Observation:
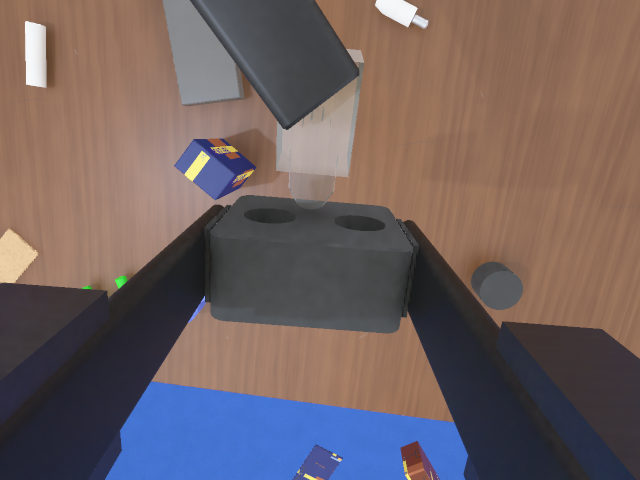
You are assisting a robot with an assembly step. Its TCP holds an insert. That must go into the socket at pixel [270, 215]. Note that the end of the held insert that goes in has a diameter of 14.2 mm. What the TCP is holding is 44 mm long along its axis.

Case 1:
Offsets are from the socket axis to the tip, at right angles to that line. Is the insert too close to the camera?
No.

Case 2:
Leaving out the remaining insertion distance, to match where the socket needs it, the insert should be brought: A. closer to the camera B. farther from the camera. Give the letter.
A

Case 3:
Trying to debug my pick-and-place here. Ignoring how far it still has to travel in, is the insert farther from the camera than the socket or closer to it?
Farther

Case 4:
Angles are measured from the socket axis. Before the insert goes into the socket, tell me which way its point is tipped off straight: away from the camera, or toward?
Away

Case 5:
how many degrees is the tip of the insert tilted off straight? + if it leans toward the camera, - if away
-16°

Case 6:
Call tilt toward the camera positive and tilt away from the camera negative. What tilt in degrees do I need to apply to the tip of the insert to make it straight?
+16°

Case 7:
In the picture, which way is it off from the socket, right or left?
right
